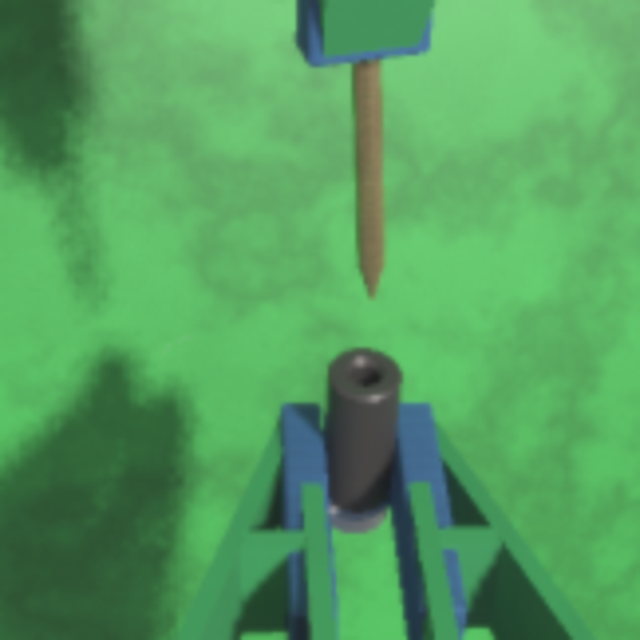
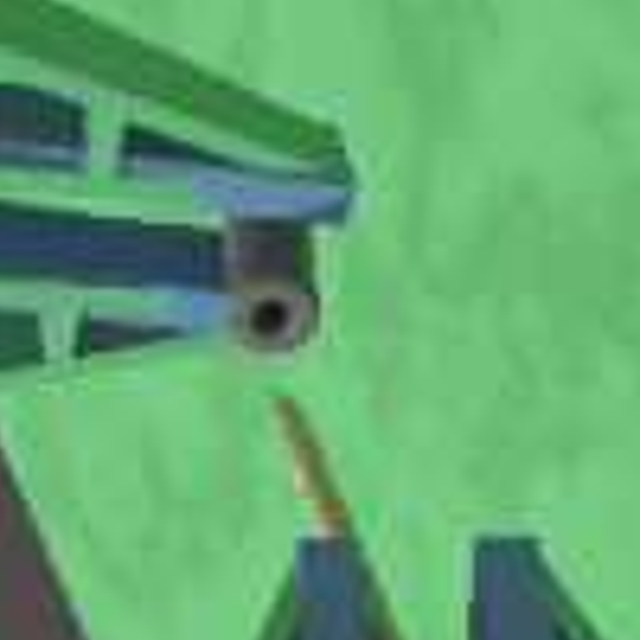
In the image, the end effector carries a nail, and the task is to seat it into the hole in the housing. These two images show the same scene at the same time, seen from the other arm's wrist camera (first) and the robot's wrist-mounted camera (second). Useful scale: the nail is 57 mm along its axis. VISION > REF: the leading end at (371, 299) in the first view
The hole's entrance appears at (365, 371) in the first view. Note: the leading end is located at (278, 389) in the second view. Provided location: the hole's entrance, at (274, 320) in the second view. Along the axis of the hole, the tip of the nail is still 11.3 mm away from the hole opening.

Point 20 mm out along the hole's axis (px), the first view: (375, 238)
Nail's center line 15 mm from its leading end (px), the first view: (369, 178)
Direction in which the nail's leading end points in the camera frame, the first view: [0.06, 0.81, 0.58]
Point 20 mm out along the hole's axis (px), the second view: (281, 446)
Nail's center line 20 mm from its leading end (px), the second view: (333, 521)
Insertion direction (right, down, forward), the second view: [0.00, -0.64, 0.77]
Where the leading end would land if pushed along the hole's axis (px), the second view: (274, 321)
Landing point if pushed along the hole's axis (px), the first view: (365, 371)

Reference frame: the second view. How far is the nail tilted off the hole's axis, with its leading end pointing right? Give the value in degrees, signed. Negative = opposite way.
-12

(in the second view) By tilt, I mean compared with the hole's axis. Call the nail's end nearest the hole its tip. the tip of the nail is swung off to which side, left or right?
left

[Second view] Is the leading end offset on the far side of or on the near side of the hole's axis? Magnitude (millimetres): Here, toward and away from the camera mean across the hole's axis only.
0.1 mm to the far side
